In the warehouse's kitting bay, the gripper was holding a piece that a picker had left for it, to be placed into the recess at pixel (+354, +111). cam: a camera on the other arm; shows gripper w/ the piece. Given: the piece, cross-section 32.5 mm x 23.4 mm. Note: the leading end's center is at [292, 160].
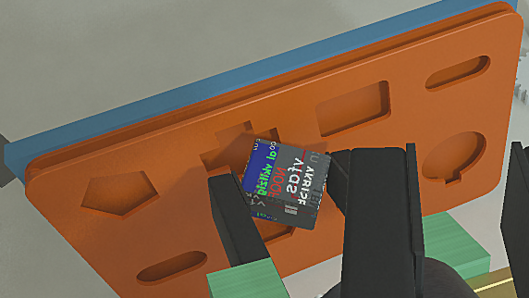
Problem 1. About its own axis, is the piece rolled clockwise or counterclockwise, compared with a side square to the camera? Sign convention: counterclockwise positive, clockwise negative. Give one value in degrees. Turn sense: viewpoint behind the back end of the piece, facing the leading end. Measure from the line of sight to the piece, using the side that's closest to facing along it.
+5
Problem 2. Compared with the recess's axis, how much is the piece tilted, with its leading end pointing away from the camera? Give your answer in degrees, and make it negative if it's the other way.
-1
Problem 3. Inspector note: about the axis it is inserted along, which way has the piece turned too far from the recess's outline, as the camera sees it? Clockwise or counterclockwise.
clockwise
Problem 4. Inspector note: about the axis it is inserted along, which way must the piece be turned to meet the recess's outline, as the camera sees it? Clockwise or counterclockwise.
counterclockwise
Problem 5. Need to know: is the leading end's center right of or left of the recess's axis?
left
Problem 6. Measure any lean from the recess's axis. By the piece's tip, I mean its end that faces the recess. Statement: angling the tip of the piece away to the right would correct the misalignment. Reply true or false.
false
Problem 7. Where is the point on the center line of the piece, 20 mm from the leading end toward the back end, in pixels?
[279, 201]
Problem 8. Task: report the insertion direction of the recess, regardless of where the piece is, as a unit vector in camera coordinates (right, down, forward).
[-0.39, -0.69, 0.61]
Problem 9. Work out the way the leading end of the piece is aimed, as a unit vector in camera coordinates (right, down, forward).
[0.17, -0.82, 0.55]
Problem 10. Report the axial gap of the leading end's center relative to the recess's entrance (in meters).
0.0105 m
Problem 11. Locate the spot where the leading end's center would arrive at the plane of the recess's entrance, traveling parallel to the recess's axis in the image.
[284, 143]
